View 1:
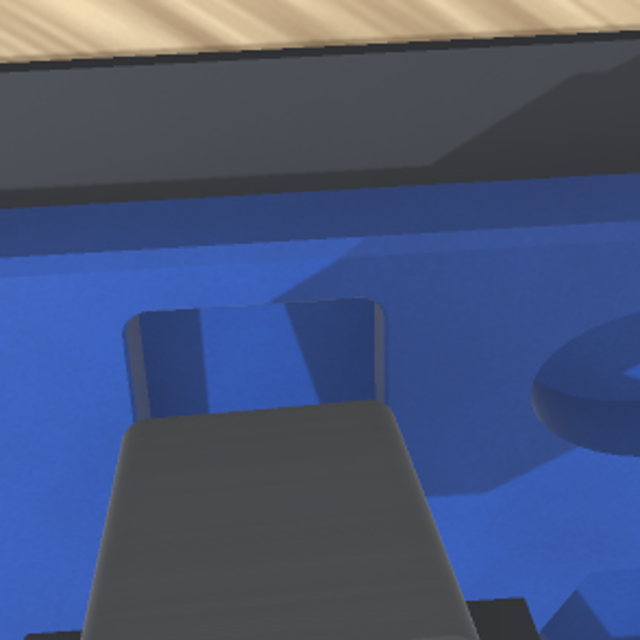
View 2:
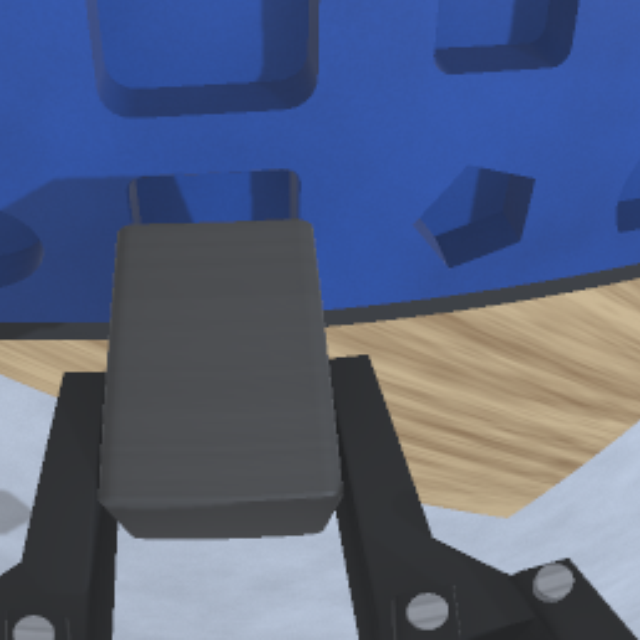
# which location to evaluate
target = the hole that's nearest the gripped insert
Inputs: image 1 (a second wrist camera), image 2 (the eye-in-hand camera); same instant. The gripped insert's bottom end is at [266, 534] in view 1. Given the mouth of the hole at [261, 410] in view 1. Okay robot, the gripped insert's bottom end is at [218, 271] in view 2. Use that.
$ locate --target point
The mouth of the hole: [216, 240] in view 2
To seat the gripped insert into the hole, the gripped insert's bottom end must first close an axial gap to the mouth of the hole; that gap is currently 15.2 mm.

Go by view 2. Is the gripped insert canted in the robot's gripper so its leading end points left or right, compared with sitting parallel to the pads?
right

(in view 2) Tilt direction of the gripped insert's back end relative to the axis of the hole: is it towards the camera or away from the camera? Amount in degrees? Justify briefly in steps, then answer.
If it were straight, the gripped insert would be seen about 42° from end-on
It's seen about 59° from end-on
Its back end leans 59 - 42 = 17° away from the camera, so its leading end points towards the camera
So: 17° away

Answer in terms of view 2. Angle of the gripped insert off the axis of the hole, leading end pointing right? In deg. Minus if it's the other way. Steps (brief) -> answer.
Leading end at [218, 271]
30 mm back along its center line: [221, 433]
If it were straight, that would be at [226, 408]
The difference has a component of 6.9 px left
At about 6.81 px/mm, that's 6.9 / 6.81 = 1.0 mm
Its back end leans asin(1.0 / 30) = 2° that way, so its leading end points right
So: 2

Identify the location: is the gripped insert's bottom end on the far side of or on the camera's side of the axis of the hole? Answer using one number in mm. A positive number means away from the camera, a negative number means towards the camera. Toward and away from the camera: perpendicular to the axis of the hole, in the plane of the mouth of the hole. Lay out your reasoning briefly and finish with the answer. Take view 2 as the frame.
View 2: leading end at [218, 271], hole at [216, 240]
View 1: leading end at [266, 534], hole at [261, 410]
Let g be the gap along the axis, d the offset away from view 2's camera, and s the offset to the right in view 2
s ≈ -0.1 mm
In view 2 it looks 5.5 mm out along the axis: 0.64 g + 0.77 d = 5.5
In view 1 it looks 14.0 mm out along the axis: 0.65 g - 0.76 d + 0.02 s = 14.0
Solving: g = 15.2 mm, d = -5.5 mm
So: -5.5
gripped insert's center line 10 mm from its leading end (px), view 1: [270, 583]
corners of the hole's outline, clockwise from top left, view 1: [123, 315], [384, 299], [385, 495], [148, 511]
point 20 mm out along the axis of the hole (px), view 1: [264, 531]
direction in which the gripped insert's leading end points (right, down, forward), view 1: [-0.08, -0.14, 0.99]
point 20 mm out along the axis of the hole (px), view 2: [221, 312]
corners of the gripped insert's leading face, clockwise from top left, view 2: [118, 224], [310, 217], [300, 307], [142, 312]
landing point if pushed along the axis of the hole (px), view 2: [215, 218]
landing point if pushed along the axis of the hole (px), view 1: [263, 444]
